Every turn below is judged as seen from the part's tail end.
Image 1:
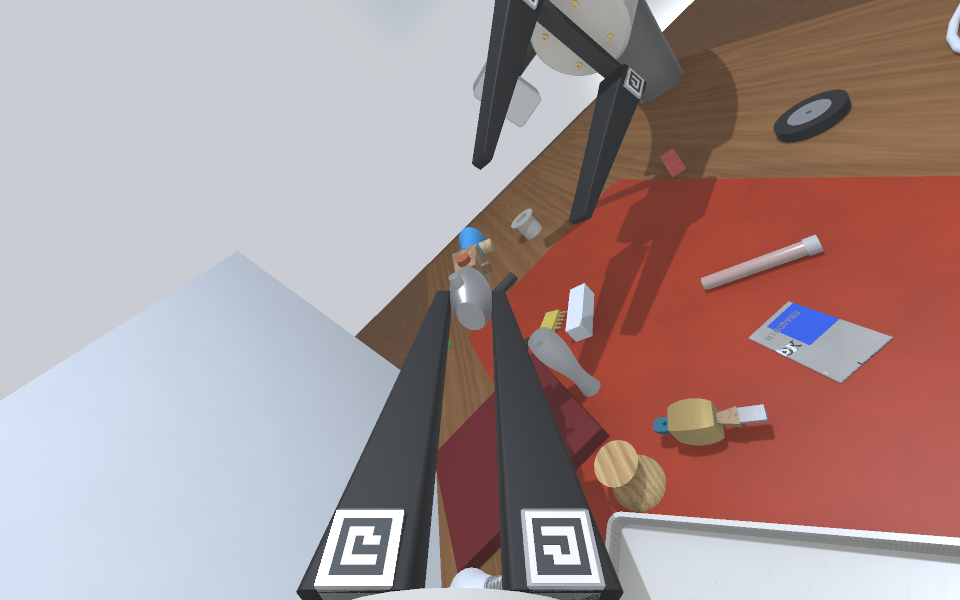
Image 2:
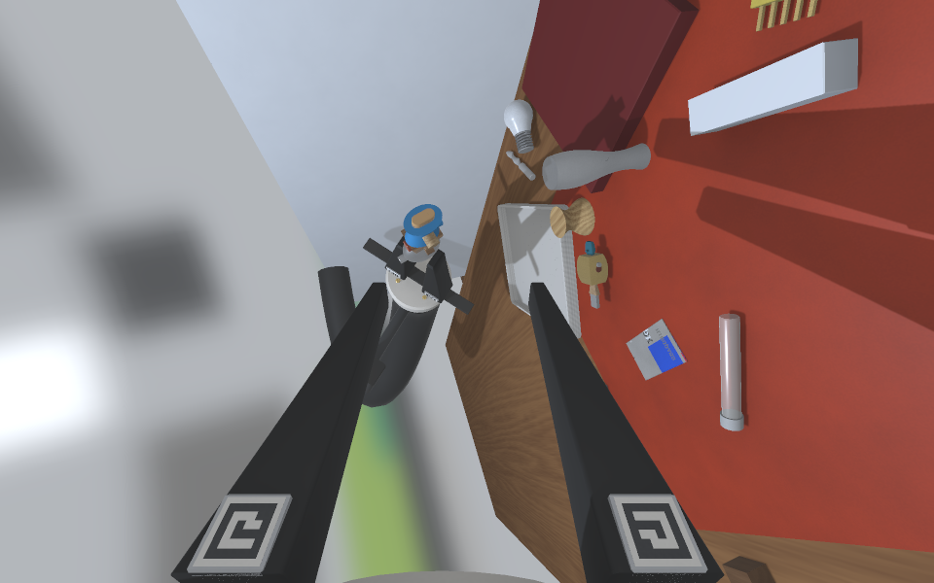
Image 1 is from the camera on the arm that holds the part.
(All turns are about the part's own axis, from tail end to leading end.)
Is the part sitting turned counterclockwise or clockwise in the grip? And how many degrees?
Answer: 26° counterclockwise
